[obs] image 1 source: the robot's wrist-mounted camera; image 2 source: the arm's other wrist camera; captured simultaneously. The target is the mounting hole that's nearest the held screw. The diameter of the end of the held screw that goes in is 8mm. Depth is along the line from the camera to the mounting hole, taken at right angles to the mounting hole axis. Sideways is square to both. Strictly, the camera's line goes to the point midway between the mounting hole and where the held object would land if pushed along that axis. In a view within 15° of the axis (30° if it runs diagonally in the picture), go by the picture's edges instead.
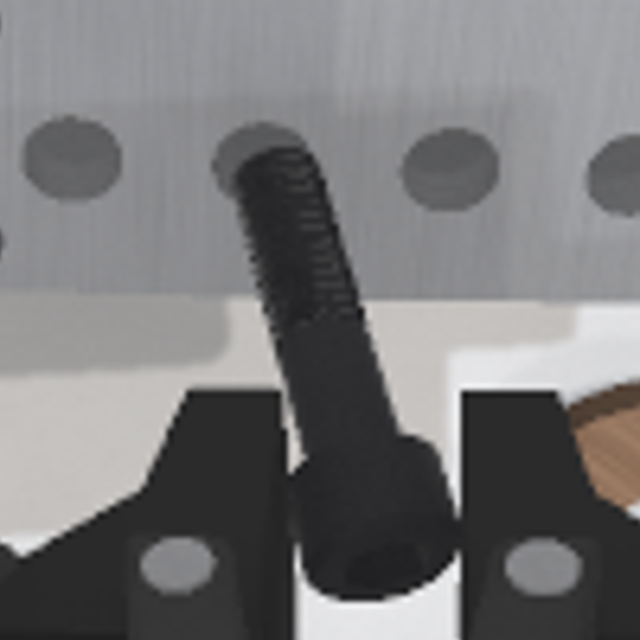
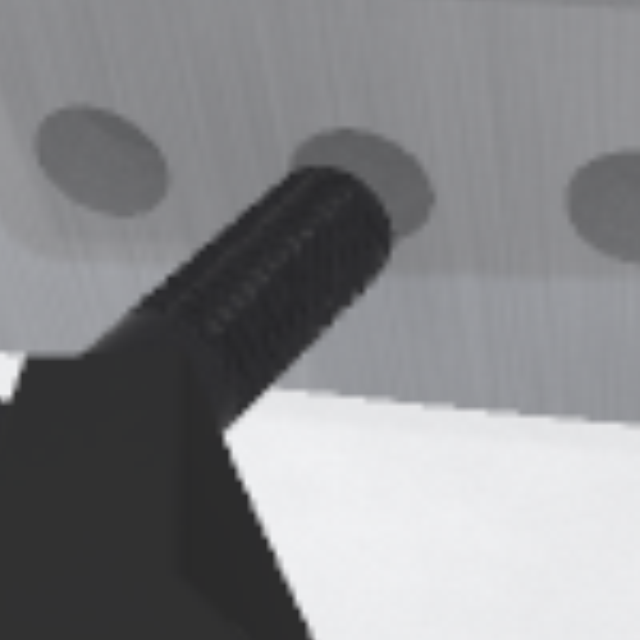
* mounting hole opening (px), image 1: (262,165)
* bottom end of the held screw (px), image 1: (275,175)
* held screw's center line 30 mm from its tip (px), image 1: (358,465)
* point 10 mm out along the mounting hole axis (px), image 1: (267,230)
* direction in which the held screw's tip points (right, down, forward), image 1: [-0.26, -0.70, 0.66]
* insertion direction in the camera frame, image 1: [-0.12, -0.49, 0.86]
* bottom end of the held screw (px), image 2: (334,224)
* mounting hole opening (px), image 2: (360,187)
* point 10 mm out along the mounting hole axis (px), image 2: (315,307)
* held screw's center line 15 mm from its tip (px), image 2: (203,347)
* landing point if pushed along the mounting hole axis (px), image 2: (346,194)
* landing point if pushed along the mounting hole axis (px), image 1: (274,159)

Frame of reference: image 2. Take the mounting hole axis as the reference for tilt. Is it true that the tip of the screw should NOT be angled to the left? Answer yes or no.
no

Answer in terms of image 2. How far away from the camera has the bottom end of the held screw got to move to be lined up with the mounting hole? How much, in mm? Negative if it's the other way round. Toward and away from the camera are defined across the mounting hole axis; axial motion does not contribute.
-1.0

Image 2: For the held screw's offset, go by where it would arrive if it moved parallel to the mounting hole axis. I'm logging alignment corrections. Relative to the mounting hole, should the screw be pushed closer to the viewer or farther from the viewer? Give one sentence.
It should be pushed closer to the viewer.

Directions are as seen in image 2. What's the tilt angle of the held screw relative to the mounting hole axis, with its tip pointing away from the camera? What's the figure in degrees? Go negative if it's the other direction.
+10

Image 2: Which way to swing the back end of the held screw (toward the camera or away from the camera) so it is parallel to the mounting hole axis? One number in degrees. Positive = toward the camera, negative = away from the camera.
-10

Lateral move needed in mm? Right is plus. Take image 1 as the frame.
-1.1 mm

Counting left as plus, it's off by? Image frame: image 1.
-1.1 mm

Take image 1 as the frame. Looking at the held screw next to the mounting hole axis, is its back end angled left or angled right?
right

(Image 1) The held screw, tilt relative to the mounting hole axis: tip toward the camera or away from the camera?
toward
